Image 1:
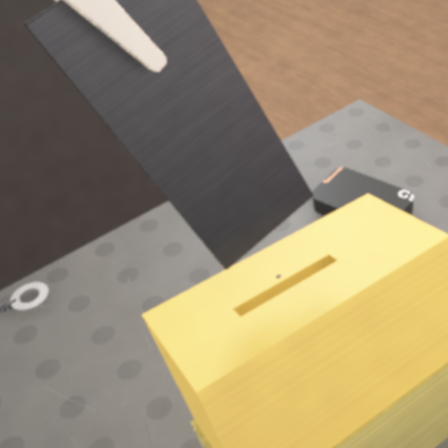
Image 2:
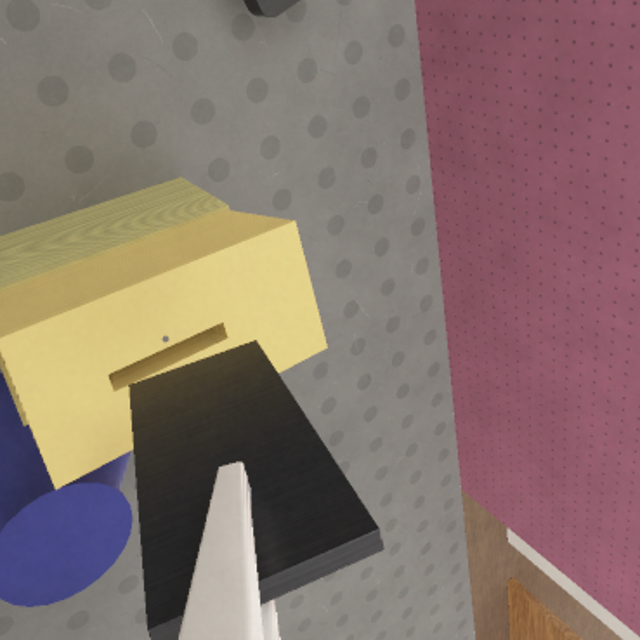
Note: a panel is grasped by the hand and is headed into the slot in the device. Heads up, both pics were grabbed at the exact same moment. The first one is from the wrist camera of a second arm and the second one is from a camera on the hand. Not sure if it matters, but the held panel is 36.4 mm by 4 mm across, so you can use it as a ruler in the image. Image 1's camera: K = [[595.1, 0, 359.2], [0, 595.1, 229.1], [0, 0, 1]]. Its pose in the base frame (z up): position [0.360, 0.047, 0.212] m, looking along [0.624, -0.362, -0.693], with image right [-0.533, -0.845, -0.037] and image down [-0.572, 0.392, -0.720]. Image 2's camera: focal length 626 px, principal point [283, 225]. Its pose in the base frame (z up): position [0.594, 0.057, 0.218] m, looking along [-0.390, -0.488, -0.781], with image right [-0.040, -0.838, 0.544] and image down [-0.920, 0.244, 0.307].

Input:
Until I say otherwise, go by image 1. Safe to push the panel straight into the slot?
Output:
No. Swing the panel's tail end 14.2 degrees right and 5.3 degrees to the far side, pivoting on its tip. Shift the panel 2.2 mm to the near side. Then guide it straight in.
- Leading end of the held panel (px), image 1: [268, 230]
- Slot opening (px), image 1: [286, 283]
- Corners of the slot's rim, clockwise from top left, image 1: [232, 308], [328, 254], [338, 260], [240, 317]
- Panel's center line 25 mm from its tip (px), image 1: [227, 171]
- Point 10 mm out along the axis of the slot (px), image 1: [279, 259]
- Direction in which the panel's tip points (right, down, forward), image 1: [0.38, 0.68, 0.63]
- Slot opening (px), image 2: [170, 355]
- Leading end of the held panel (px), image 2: [195, 367]
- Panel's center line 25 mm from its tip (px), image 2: [209, 408]
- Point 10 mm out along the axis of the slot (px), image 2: [182, 364]
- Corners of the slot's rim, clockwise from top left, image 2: [107, 374], [223, 321], [228, 338], [114, 392]
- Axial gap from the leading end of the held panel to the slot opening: 20.5 mm
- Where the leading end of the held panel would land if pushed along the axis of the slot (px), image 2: [170, 348]
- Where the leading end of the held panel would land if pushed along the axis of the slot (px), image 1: [284, 280]
